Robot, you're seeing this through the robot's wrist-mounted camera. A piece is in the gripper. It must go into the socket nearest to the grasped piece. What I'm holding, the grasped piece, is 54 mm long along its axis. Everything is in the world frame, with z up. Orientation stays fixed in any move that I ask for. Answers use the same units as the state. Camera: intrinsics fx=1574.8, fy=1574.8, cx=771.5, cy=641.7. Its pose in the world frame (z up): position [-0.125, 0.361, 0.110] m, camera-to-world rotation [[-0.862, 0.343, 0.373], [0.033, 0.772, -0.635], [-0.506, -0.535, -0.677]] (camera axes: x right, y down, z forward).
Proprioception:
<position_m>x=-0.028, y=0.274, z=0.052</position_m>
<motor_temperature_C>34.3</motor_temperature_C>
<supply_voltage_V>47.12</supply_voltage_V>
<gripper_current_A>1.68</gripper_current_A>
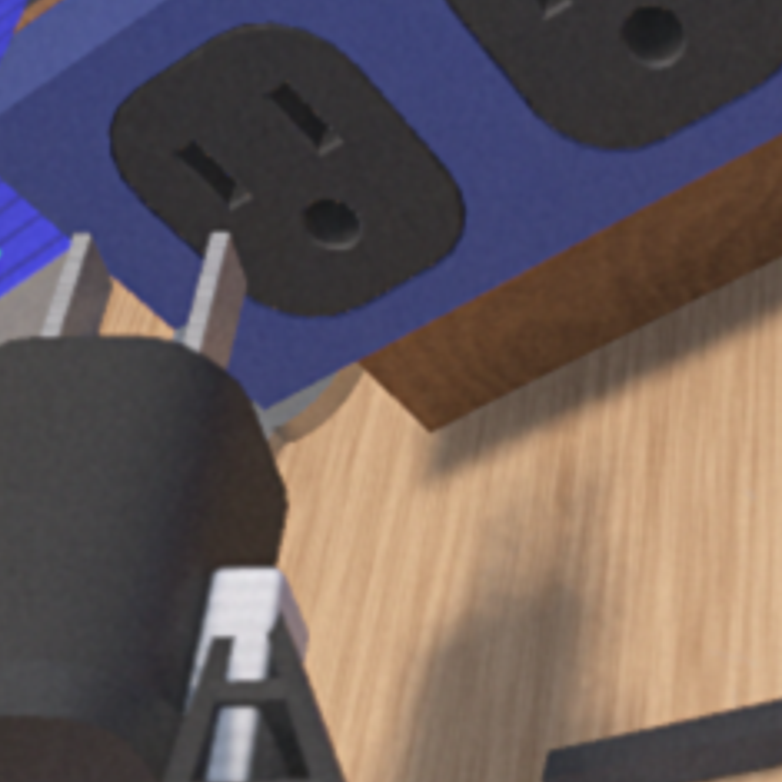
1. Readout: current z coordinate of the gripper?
0.052
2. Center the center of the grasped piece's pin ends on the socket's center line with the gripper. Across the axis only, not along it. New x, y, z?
x=-0.035, y=0.274, z=0.048
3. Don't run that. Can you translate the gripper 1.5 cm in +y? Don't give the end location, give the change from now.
x=0.000, y=0.015, z=0.000
